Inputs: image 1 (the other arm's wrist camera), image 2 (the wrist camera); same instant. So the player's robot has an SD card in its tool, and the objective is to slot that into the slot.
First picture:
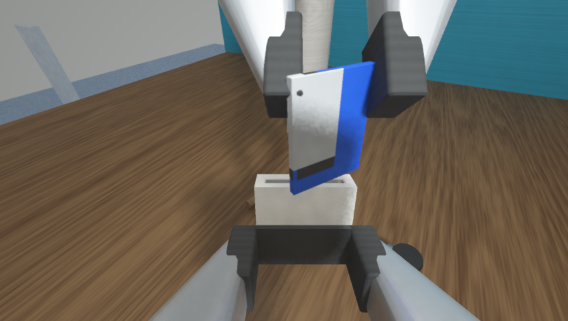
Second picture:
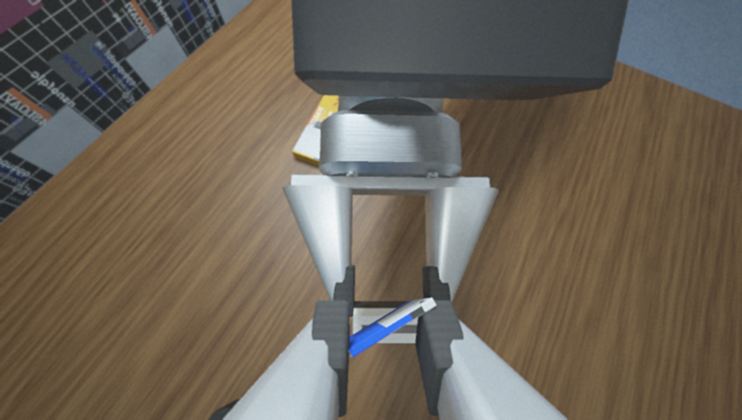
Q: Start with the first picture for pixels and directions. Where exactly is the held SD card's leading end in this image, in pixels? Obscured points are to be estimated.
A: [326, 179]

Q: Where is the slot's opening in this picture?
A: [304, 180]

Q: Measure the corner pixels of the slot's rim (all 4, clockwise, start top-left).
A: [265, 178], [342, 178], [344, 182], [265, 182]

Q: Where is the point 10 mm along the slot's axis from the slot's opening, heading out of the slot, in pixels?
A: [305, 150]

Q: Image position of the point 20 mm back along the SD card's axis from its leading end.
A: [330, 118]

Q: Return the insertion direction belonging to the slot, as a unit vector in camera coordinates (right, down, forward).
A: [0.00, 0.92, 0.38]

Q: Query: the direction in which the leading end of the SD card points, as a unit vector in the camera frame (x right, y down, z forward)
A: [0.04, 0.83, 0.55]

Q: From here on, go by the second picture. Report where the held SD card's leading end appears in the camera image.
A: [380, 321]

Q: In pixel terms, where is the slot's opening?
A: [397, 329]

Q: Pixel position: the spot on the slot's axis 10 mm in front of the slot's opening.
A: [401, 337]

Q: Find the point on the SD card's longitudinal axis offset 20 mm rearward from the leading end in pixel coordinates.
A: [387, 324]

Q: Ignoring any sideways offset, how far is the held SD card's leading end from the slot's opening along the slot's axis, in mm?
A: 2 mm

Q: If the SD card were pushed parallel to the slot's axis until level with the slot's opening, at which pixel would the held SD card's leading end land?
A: [379, 320]

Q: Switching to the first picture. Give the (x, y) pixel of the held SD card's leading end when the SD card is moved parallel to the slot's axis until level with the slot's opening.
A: [325, 184]

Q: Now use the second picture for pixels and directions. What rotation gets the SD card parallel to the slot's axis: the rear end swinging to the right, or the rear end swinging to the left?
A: left

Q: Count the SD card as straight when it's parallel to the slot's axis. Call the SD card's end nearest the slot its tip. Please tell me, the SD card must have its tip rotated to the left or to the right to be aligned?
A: To the right.

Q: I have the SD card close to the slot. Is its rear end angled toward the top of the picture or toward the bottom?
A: Top

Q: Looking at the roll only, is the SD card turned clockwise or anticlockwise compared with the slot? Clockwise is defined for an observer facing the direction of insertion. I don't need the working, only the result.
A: anticlockwise

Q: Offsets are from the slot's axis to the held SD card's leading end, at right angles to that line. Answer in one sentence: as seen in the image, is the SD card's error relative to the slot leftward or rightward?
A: Its error is leftward.

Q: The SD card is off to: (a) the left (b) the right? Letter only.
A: a

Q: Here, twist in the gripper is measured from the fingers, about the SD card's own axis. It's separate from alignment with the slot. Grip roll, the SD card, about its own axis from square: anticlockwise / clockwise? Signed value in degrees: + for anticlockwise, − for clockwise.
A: 29.2

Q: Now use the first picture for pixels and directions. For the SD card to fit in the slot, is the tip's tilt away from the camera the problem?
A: Yes

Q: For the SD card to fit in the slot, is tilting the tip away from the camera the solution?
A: No
